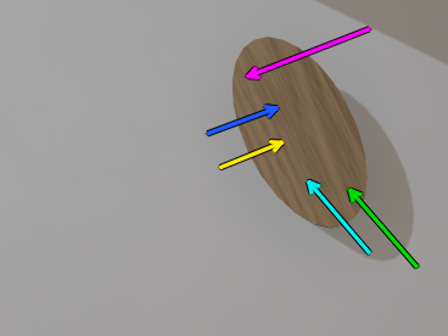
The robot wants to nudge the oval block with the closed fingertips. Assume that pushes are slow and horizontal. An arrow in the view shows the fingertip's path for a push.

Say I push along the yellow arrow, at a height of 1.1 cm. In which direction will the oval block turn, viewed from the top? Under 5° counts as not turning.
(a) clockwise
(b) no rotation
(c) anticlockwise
b
